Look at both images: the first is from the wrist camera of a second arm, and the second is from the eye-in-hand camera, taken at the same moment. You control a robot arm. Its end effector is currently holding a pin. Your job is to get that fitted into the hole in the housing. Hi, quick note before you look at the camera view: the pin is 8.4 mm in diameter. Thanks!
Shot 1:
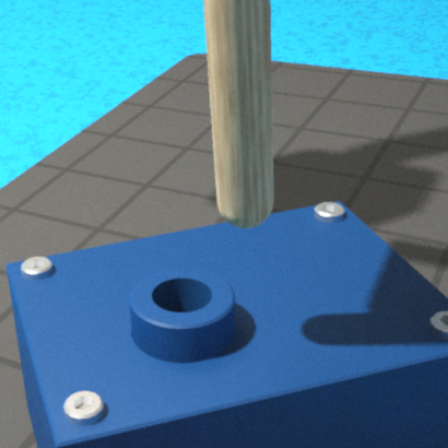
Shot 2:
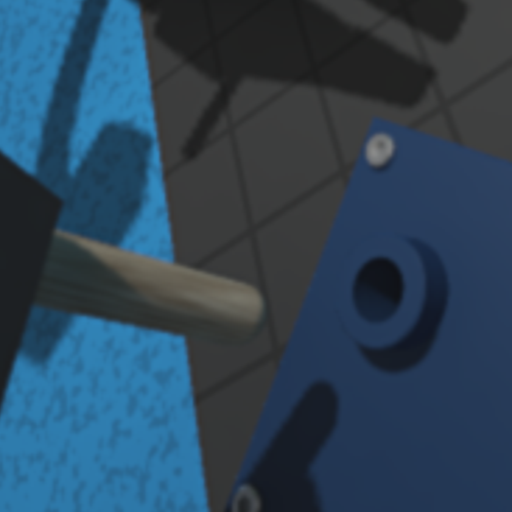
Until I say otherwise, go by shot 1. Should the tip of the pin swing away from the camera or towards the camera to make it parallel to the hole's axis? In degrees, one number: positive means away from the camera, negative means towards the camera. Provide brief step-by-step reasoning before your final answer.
If it were straight, the pin would be seen about 60° from end-on
It's seen about 52° from end-on
Its tail end leans 60 - 52 = 8° towards the camera, so its tip points away from the camera
=> -8
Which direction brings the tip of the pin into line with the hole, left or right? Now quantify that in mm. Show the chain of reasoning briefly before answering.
Tip at (246, 222), hole at (181, 294)
Gap along the axis ≈ 16.1 mm
Pushed straight in, it lands at (244, 308)
Its miss has a component of 62.6 px right
Scale that way ≈ 6.12 px/mm
Offset = 62.6 / 6.12 = 10.2 mm
=> Left, 10.2 mm
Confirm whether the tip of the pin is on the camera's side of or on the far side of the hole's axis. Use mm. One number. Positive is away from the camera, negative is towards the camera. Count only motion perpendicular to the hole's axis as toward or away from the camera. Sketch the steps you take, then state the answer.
Shot 1: tip at (246, 222), hole at (181, 294)
Shot 2: tip at (258, 320), hole at (377, 289)
Let g be the gap along the axis, d the offset away from shot 1's camera, and s the offset to the right in shot 1
s ≈ 10.2 mm
In shot 1 it looks 10.8 mm out along the axis: 0.82 g + 0.57 d - 0.03 s = 10.8
In shot 2 it looks 16.7 mm out along the axis: 0.59 g - 0.65 d + 0.48 s = 16.7
Solving: g = 16.0 mm, d = -3.6 mm
=> -3.6
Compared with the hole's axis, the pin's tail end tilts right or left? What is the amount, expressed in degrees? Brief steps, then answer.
Tip at (246, 222)
30 mm back along its center line: (238, 40)
If it were straight, that would be at (249, 27)
The difference has a component of 12.6 px left
At about 7.67 px/mm, that's 12.6 / 7.67 = 1.6 mm
Its tail end leans asin(1.6 / 30) = 3° that way, so its tip points right
=> Left, 3°
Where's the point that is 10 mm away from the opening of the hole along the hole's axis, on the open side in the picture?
(180, 243)
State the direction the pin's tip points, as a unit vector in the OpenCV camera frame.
[0.13, 0.79, 0.60]
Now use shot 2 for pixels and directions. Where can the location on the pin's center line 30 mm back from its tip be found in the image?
(71, 273)
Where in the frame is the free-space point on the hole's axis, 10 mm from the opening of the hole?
(338, 285)
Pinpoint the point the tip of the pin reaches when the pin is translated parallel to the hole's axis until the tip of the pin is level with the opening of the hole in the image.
(328, 323)
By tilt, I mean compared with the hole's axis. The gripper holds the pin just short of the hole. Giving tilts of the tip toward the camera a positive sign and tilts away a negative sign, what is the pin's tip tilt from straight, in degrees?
+5°
